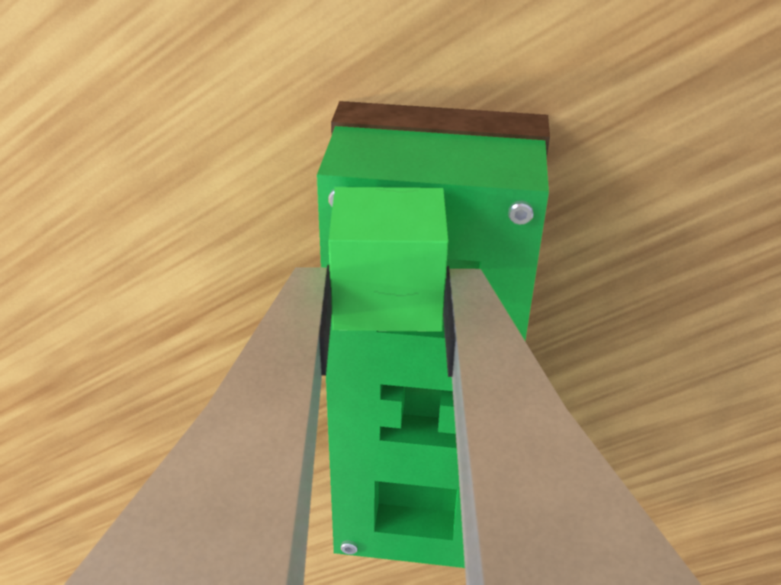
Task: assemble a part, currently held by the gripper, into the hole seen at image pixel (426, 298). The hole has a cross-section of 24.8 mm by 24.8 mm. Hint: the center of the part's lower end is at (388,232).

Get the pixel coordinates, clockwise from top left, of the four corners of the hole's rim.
(377,253), (481,261), (473,340), (376,332)

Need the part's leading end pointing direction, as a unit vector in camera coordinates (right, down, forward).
[0.00, -0.62, 0.79]

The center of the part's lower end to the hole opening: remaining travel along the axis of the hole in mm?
3 mm

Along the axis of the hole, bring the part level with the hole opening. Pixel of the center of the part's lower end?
(389,226)

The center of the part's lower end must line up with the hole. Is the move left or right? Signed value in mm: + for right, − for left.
+12

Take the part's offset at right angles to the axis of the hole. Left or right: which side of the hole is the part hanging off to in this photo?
left

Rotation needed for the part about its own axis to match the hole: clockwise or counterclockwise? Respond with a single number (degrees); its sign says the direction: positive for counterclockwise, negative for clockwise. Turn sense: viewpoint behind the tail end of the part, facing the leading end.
0

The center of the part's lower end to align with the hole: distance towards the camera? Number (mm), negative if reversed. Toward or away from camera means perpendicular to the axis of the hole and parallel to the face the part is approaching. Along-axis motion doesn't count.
-19

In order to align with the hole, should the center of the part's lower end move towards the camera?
No

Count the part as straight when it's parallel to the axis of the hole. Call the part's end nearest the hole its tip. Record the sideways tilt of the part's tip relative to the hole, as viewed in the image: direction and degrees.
Left, 7°

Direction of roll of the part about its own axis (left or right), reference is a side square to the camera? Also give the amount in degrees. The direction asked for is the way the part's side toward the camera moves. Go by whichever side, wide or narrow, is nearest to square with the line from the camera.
0 degrees

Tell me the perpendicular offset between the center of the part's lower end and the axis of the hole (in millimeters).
22 mm
